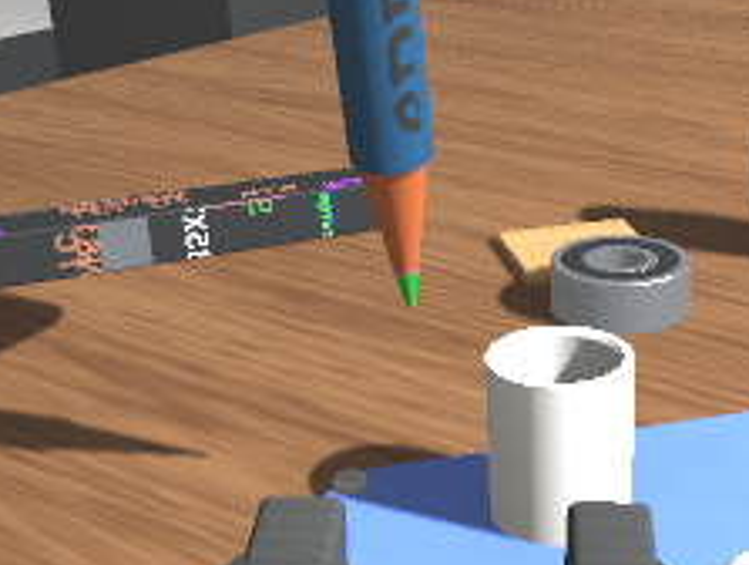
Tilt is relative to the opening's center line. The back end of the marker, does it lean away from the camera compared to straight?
No
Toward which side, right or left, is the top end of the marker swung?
left
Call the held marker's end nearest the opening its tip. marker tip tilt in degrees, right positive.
2.7
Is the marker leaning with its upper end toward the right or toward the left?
Its upper end is leaning toward the left.
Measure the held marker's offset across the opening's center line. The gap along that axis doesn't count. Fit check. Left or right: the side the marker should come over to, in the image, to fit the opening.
Right
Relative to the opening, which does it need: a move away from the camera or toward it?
toward
